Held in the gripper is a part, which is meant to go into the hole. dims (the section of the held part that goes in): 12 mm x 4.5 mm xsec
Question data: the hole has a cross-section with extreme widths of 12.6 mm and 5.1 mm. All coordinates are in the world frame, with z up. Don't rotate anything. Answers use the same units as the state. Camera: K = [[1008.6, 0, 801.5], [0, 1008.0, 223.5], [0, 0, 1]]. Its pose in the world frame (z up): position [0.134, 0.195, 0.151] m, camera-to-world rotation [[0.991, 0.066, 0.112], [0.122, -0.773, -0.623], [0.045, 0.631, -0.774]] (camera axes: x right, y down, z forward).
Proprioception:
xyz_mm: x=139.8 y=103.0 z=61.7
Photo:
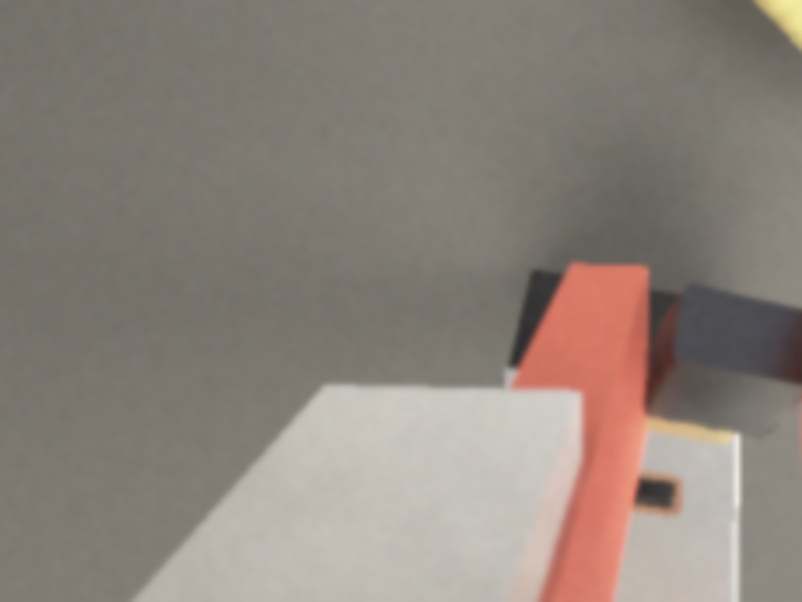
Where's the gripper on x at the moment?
139.8

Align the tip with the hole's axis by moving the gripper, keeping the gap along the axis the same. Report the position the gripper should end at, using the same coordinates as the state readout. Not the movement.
x=135.6 y=103.7 z=60.8
